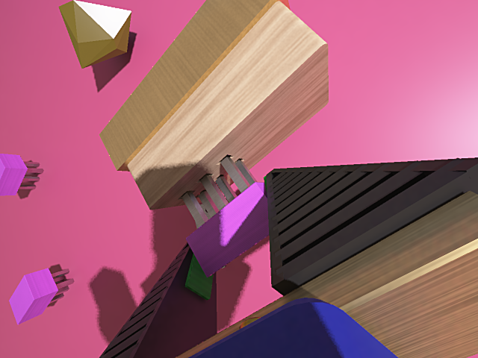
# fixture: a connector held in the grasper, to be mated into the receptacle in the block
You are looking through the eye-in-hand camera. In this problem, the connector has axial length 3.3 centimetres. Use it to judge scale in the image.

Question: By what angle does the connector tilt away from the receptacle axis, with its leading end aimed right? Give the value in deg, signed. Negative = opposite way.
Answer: 0

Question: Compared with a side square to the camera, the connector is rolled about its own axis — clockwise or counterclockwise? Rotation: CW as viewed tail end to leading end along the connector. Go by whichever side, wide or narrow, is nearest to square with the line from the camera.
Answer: counterclockwise

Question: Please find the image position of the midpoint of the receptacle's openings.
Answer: (212, 178)

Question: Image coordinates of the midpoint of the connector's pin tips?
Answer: (212, 178)

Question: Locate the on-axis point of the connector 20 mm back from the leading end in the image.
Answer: (237, 215)

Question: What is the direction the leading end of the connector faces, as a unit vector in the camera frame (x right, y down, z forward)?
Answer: [-0.56, -0.78, 0.28]

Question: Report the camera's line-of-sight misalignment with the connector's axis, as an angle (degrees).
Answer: 71

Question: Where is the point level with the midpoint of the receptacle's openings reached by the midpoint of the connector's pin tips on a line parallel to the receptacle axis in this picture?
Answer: (212, 178)

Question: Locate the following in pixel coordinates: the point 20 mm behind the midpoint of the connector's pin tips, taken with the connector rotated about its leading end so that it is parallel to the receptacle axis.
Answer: (237, 215)
